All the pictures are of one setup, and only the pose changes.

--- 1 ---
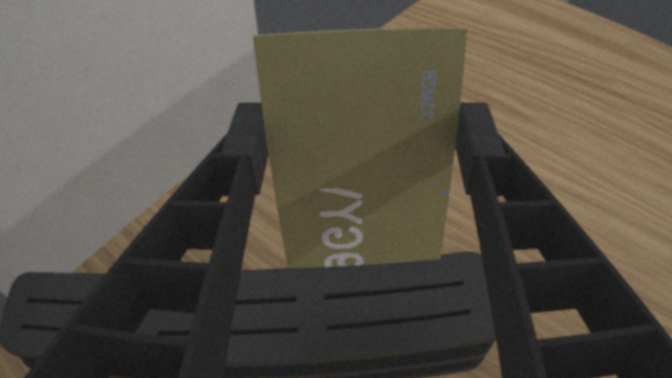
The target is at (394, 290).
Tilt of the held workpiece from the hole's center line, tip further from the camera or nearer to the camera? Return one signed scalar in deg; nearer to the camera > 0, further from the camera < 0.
10
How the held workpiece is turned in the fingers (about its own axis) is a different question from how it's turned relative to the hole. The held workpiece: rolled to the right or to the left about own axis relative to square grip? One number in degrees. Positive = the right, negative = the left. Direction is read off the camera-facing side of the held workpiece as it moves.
4
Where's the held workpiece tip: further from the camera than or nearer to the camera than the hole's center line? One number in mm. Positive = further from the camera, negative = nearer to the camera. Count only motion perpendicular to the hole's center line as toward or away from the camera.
-2
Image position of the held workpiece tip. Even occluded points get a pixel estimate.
(364, 264)
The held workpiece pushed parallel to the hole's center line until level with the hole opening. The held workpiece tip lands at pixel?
(363, 293)

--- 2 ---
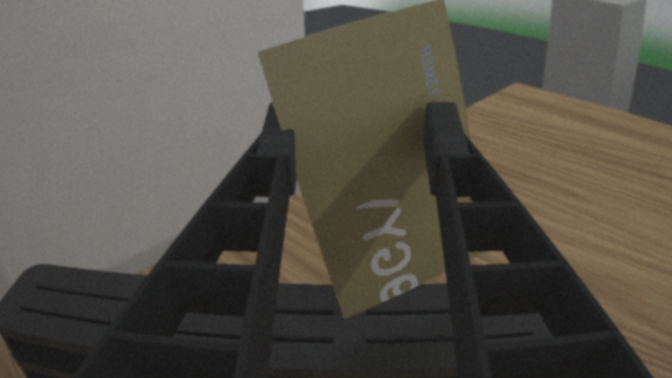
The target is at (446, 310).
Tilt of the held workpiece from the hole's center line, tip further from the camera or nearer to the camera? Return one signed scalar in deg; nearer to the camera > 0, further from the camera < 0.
2
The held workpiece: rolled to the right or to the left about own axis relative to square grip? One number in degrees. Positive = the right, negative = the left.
22
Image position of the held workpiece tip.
(419, 284)
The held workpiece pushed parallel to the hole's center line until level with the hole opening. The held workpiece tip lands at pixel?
(416, 310)

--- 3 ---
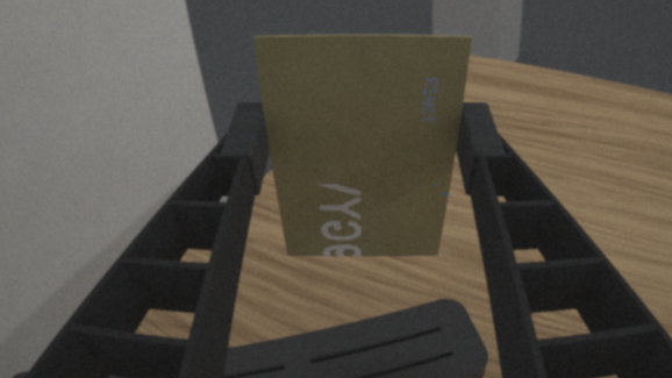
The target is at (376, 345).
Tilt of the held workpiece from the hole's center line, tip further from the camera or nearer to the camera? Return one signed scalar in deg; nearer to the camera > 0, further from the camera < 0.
-5
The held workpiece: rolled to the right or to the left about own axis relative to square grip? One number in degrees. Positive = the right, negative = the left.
0
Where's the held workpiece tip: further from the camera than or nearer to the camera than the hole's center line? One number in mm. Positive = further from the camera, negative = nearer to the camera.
11
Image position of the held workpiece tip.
(362, 255)
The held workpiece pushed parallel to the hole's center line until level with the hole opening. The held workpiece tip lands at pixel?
(368, 323)

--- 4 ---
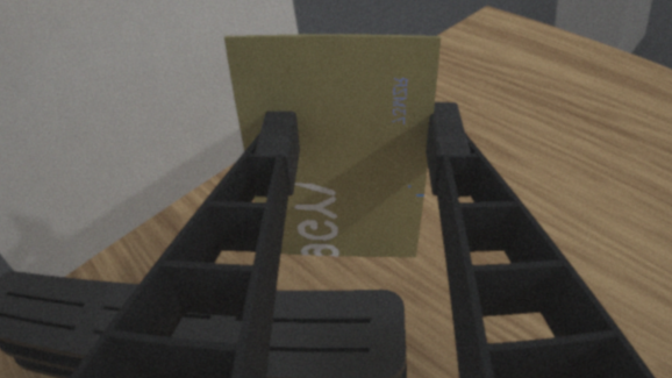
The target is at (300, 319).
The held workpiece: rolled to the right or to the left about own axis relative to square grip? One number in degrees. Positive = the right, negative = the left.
-1
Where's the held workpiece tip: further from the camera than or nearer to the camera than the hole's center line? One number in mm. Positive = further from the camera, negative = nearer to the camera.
3
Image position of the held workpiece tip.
(340, 255)
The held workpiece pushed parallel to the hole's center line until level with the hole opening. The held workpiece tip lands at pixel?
(349, 299)

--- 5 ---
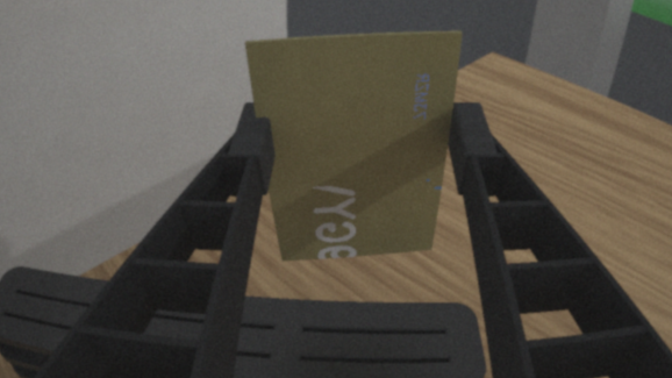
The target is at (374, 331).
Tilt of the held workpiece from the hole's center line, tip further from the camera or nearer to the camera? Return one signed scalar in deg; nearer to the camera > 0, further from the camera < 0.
-6
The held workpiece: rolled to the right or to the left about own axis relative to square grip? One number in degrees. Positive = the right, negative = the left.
6
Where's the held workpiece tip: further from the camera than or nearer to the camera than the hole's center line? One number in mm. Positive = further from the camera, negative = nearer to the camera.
12
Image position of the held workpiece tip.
(357, 255)
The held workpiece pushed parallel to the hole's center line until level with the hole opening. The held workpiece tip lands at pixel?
(354, 304)

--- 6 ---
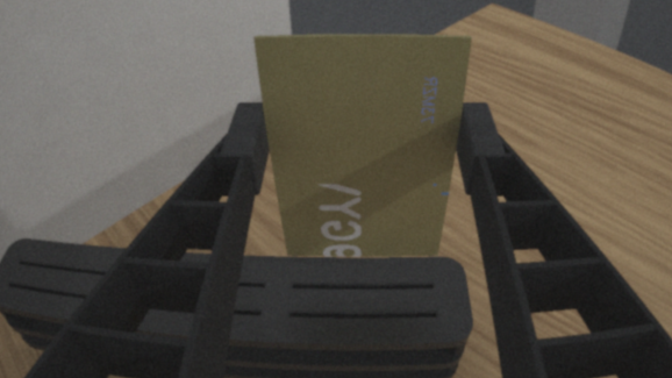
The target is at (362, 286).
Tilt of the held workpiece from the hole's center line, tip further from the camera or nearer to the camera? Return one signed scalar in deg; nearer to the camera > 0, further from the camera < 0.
0
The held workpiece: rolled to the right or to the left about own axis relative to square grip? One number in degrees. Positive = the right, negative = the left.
0
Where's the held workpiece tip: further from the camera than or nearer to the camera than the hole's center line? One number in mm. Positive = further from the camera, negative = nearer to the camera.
0
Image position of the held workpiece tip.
(362, 255)
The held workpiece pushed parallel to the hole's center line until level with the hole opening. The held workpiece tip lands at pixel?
(362, 286)
